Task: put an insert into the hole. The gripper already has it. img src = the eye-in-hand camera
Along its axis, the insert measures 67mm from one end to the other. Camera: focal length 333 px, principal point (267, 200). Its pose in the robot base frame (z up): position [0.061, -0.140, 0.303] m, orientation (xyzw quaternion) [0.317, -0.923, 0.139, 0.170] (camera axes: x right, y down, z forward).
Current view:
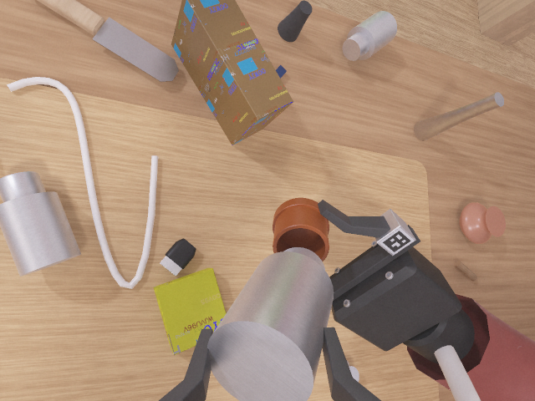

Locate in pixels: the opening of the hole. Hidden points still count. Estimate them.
(300, 248)
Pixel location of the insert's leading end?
(300, 268)
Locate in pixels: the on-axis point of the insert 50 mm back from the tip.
(272, 334)
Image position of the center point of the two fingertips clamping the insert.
(268, 338)
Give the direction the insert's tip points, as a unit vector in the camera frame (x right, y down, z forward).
[0.31, -0.33, 0.89]
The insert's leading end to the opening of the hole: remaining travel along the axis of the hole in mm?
14 mm
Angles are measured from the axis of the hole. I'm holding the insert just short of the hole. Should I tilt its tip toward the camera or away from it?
Toward the camera.
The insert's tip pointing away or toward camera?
away
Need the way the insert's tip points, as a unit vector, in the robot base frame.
[-0.22, -0.74, -0.63]
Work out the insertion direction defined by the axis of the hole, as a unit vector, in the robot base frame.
[0.05, -0.74, -0.67]
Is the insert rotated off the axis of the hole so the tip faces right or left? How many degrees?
Right, 13°
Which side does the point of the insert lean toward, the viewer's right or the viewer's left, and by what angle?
The viewer's right, 13°
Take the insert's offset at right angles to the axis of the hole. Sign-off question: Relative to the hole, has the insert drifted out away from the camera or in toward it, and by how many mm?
Out away from the camera, 2 mm
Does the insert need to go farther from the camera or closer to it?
Closer to the camera, by 2 mm.
